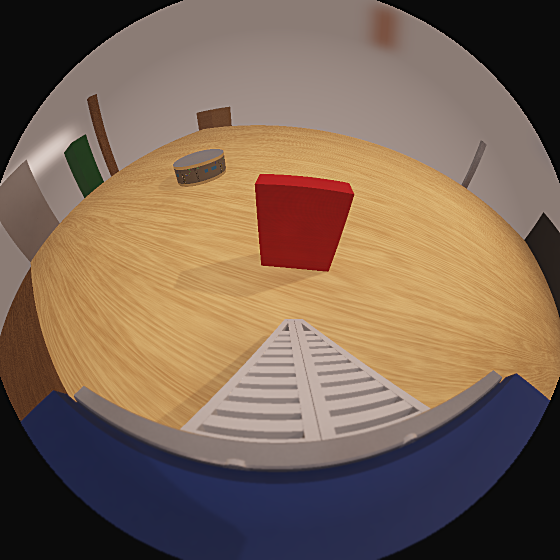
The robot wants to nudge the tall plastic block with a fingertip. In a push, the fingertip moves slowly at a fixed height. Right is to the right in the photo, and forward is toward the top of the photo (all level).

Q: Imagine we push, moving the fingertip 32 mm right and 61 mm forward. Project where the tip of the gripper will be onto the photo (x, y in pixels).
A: [330, 248]

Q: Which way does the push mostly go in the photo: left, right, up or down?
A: up

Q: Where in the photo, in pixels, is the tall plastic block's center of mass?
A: [299, 228]

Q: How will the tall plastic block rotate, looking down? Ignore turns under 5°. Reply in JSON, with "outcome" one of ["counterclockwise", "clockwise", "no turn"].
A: {"outcome": "counterclockwise"}
